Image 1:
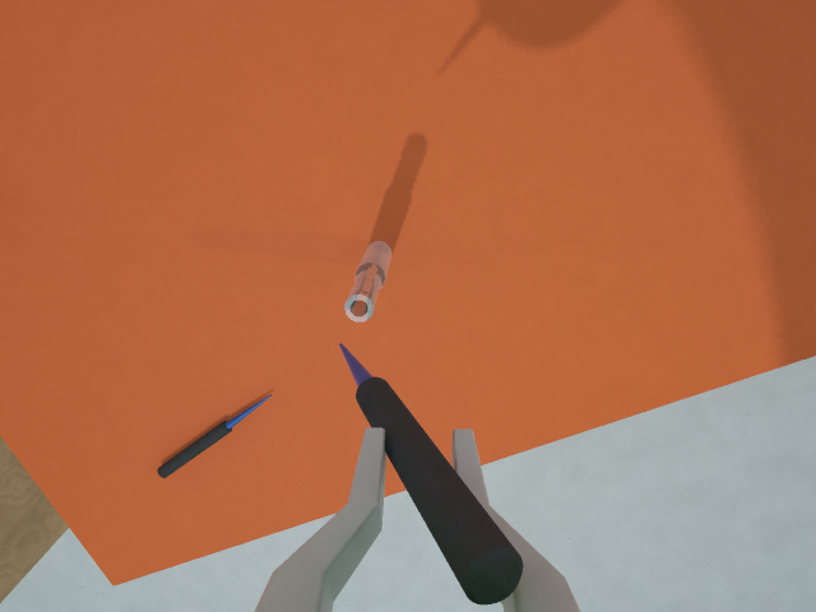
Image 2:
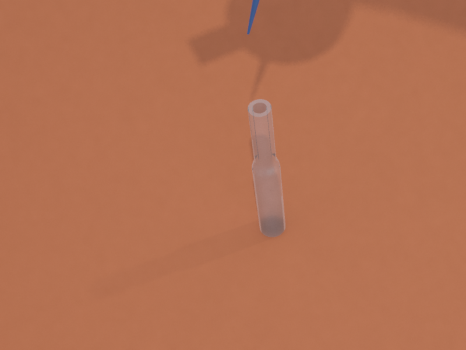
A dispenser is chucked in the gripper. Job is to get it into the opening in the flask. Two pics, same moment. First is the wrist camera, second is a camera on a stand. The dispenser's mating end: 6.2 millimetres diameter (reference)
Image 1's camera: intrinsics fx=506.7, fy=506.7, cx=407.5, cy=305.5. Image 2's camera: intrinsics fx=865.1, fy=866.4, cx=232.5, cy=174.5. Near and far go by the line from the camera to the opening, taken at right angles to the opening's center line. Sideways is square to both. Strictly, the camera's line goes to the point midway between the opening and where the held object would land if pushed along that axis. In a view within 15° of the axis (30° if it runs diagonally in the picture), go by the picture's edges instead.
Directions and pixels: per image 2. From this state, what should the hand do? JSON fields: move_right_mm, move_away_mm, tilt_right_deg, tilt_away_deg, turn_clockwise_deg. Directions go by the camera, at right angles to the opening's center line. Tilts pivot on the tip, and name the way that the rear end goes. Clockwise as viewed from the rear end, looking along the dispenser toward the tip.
{"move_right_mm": 1.7, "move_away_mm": -3.7, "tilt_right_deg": -17, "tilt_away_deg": -11, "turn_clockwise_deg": 0}

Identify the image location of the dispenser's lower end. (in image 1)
(341,344)

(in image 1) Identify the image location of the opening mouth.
(359,308)

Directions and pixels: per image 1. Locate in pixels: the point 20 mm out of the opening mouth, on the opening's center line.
(353,323)

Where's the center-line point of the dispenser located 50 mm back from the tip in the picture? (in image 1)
(378,401)

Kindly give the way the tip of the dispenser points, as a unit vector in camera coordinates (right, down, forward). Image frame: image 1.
[-0.32, -0.23, 0.92]

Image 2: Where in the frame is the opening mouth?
(259,108)

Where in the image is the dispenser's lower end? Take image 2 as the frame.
(248,33)

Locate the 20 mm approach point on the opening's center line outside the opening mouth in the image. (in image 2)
(256,83)

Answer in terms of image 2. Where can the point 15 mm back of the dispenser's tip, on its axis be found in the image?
(254,8)

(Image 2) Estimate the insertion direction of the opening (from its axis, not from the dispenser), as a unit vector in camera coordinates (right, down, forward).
[0.10, 0.61, 0.79]

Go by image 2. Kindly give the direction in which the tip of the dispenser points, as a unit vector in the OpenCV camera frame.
[-0.19, 0.75, 0.63]

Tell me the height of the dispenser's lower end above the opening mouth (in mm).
53.1 mm

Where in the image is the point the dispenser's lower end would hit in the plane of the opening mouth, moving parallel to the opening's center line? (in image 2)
(256,103)

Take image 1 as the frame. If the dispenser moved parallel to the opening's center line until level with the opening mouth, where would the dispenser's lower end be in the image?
(358,300)

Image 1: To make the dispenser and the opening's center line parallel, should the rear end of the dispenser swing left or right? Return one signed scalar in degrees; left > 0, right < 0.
17.3
